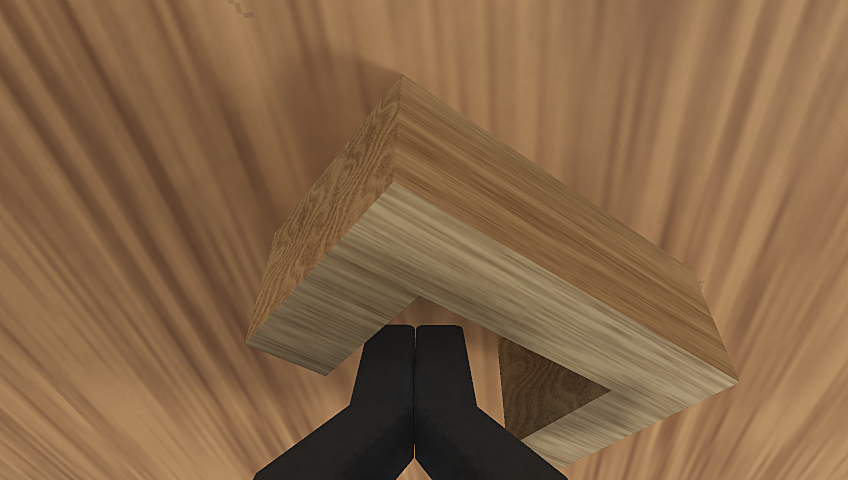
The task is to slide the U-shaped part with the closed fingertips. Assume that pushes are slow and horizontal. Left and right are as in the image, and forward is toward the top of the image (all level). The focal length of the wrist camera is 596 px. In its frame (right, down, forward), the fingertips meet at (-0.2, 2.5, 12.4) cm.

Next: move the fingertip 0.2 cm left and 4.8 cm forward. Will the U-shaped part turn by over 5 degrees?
Yes

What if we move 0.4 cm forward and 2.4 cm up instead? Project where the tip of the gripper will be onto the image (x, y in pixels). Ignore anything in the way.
(412, 457)
